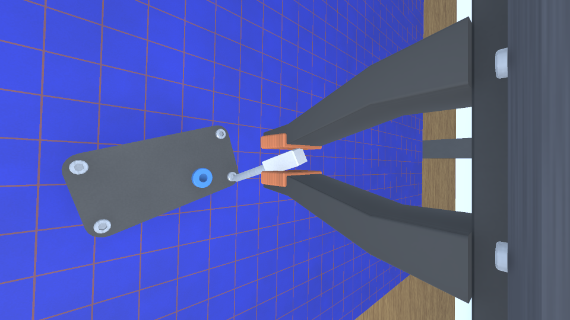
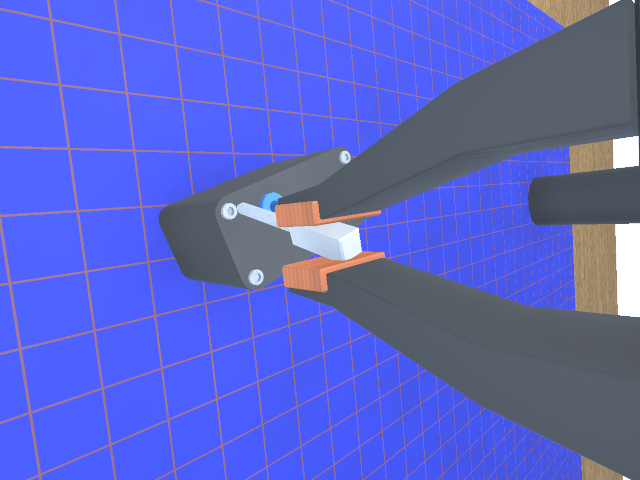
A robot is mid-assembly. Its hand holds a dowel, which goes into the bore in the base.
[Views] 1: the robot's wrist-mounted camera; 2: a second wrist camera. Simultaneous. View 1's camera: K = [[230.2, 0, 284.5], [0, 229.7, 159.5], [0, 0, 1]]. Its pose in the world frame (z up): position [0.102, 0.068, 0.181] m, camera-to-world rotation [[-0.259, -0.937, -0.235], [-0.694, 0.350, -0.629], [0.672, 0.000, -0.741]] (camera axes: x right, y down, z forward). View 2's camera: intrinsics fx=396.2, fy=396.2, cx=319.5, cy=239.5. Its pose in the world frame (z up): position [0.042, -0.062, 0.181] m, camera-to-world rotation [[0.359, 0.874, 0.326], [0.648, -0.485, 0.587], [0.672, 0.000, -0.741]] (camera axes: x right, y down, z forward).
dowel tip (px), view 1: (234, 178)
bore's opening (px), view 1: (203, 177)
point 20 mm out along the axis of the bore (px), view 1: (220, 180)
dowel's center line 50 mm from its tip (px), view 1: (292, 158)
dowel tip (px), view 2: (239, 207)
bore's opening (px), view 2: (275, 206)
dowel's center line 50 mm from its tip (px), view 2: (339, 242)
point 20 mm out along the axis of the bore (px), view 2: (308, 203)
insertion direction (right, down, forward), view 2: [-0.67, 0.00, 0.74]
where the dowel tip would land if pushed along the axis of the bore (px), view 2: (234, 207)
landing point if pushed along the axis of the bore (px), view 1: (231, 178)
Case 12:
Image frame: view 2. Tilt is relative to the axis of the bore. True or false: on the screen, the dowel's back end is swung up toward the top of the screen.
False
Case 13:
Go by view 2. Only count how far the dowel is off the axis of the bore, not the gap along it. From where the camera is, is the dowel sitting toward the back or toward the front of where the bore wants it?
front
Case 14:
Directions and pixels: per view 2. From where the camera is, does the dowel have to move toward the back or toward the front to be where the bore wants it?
back
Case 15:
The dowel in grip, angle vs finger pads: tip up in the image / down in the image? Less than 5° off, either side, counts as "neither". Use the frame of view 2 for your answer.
up
